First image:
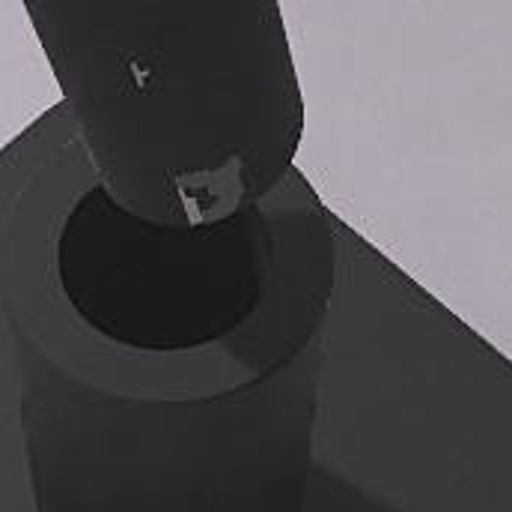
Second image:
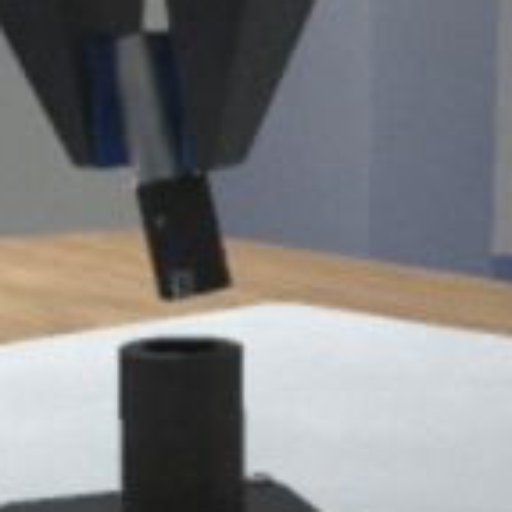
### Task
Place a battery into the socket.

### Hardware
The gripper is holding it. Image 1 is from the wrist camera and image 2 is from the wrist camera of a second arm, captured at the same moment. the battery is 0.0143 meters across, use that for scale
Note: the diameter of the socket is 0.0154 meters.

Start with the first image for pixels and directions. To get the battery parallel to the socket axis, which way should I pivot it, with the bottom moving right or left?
Left
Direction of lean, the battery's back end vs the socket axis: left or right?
Left
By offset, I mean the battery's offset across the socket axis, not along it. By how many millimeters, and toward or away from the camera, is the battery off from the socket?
2.5 mm away from the camera.
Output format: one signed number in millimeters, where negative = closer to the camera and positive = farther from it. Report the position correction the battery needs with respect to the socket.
-2.5
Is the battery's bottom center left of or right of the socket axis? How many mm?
Right, 2.3 mm
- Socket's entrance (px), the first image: (165, 254)
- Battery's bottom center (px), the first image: (198, 135)
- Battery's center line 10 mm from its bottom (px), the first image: (163, 32)
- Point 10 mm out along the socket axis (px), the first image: (164, 166)
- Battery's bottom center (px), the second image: (196, 294)
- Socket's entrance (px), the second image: (180, 346)
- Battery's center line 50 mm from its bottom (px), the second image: (140, 38)
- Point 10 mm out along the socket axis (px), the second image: (179, 295)
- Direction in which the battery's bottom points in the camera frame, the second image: [0.21, 0.98, 0.05]
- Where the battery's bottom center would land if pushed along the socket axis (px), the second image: (197, 345)
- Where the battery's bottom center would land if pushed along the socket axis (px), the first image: (197, 224)
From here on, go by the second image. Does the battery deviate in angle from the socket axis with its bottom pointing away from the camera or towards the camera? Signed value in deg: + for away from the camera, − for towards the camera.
-6
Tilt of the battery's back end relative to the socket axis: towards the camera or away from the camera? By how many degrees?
Away, 6 deg
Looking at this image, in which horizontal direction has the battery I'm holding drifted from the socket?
To the right.
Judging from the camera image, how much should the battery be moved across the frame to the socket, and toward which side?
3.2 mm toward the left
